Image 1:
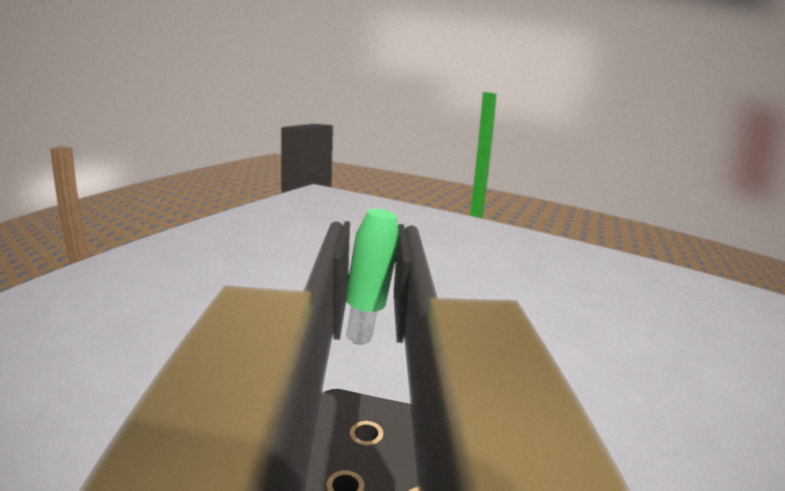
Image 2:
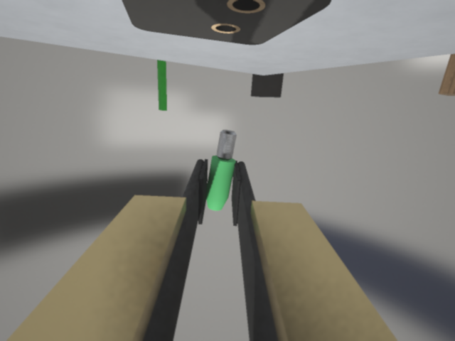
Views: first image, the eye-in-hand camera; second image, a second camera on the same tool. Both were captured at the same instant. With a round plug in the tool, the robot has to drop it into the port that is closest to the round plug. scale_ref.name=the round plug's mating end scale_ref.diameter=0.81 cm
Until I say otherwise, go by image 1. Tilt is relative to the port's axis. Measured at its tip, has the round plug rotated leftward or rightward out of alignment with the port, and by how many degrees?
Leftward, 7°
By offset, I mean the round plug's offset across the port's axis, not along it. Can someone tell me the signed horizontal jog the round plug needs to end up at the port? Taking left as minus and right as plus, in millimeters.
+3.8 mm
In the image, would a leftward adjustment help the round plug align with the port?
No
